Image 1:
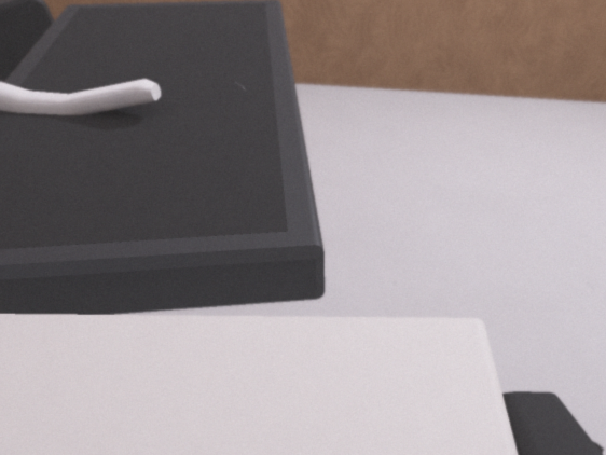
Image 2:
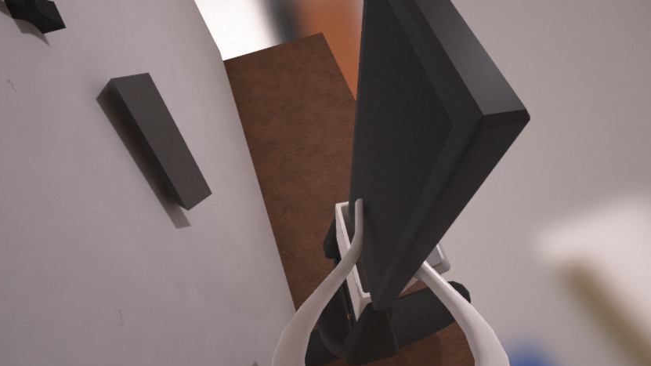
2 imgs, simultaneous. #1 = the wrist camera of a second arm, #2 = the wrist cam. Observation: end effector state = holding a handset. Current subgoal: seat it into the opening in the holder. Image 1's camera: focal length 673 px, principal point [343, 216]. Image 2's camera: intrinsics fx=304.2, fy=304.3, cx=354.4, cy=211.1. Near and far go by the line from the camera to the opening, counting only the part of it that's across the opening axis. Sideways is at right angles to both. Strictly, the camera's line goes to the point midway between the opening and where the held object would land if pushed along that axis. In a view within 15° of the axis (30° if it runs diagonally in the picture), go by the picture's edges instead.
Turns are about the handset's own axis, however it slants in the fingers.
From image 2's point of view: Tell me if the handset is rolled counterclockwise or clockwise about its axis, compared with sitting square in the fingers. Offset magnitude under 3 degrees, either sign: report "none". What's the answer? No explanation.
counterclockwise
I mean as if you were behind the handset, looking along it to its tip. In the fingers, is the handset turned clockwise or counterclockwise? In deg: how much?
13.4 degrees counterclockwise
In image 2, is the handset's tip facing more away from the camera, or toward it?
away
